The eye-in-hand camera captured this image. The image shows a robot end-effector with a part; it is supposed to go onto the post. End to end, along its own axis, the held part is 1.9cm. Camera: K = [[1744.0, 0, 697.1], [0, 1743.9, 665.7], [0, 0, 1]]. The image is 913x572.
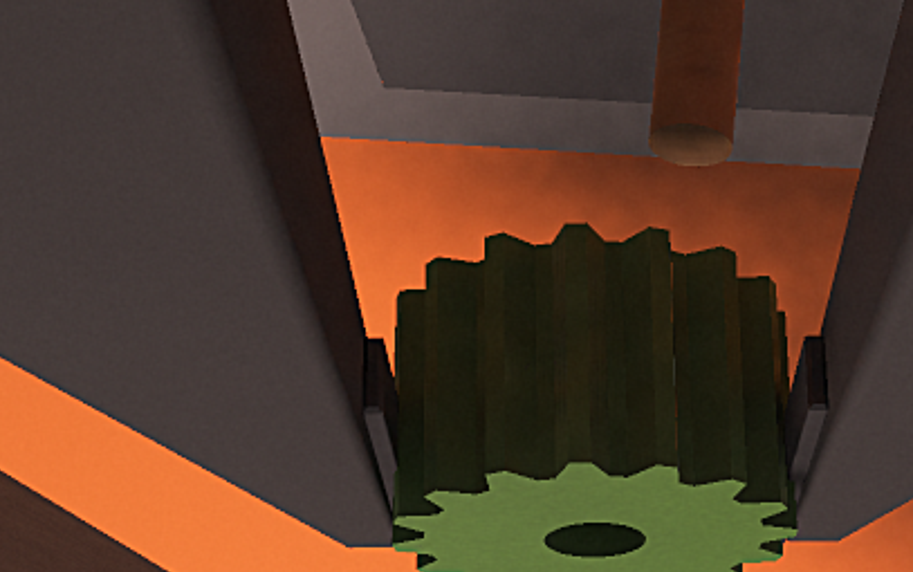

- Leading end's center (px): [590, 323]
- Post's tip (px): [690, 145]
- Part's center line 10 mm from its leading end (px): [593, 433]
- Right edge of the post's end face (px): [732, 150]
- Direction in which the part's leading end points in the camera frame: [-0.04, -0.96, 0.27]
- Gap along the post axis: 20.2 mm
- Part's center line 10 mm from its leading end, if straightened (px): [579, 435]
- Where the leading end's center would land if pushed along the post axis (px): [612, 105]
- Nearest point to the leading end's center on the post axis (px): [671, 356]

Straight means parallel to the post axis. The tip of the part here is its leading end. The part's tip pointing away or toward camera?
away

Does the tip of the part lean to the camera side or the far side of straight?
It leans to the far side, by 4°.

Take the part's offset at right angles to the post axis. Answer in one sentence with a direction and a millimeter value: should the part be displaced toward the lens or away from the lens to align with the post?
It should be displaced 5.3 mm away from the lens.

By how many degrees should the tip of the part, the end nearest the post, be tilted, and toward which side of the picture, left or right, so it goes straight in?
6° to the right

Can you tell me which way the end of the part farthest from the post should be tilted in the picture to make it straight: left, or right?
Left
